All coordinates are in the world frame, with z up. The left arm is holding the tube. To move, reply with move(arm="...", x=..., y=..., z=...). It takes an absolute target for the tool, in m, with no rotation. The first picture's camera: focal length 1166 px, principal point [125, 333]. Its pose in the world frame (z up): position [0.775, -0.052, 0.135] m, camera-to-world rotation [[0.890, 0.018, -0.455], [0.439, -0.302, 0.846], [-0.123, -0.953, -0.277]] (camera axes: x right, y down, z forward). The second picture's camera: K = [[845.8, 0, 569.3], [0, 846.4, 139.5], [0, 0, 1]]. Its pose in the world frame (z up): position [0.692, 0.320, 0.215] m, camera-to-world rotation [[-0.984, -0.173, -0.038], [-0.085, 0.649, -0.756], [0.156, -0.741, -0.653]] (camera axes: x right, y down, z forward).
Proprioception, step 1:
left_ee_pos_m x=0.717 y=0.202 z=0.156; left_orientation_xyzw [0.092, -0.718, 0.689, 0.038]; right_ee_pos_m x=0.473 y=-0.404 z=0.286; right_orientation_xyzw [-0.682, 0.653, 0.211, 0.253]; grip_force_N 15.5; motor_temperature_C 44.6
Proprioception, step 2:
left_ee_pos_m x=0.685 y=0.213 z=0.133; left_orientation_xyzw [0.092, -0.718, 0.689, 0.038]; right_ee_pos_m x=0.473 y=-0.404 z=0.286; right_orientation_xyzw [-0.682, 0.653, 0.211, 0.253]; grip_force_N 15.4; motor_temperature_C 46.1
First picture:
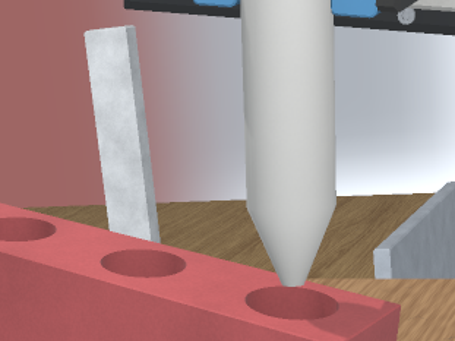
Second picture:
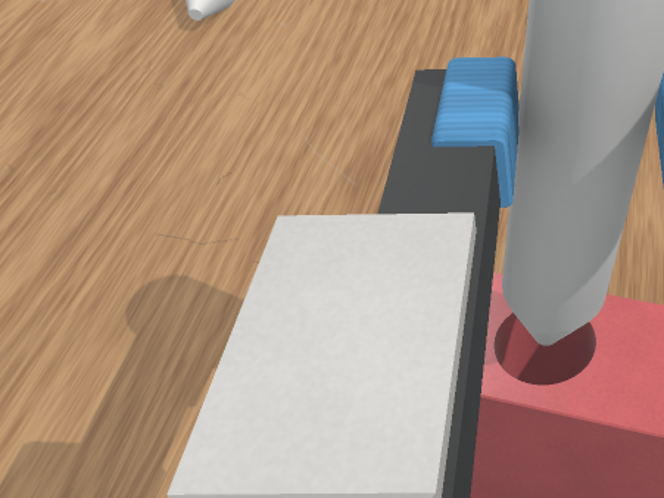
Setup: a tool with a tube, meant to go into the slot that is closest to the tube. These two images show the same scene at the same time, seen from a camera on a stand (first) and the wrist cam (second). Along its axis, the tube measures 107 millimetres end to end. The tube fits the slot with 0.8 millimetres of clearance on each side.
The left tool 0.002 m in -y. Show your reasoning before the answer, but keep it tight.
Now at x=0.685 y=0.213 z=0.133
Move by x=0.000 y=-0.002 z=0.000
x: 0.685 + 0.000 = 0.685
y: 0.213 - 0.002 = 0.211
z: 0.133 + 0.000 = 0.133
So: move(arm="left", x=0.685, y=0.211, z=0.133)
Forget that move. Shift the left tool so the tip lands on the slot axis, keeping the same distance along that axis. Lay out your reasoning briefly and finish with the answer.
Now at x=0.685 y=0.213 z=0.133
Move by x=0.000 y=-0.001 z=0.000
x: 0.685 + 0.000 = 0.685
y: 0.213 - 0.001 = 0.212
z: 0.133 + 0.000 = 0.133
So: move(arm="left", x=0.685, y=0.212, z=0.133)
